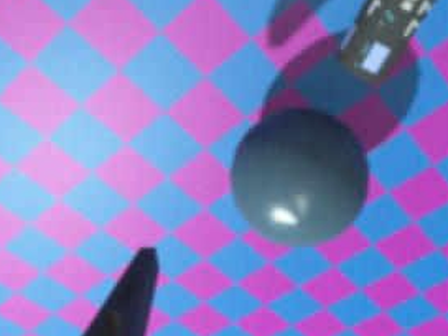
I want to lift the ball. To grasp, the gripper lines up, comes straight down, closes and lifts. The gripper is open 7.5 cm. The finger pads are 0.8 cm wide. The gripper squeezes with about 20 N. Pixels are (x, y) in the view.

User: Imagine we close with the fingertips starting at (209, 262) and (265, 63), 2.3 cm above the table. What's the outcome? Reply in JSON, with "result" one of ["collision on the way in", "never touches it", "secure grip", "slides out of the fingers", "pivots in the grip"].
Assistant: {"result": "slides out of the fingers"}
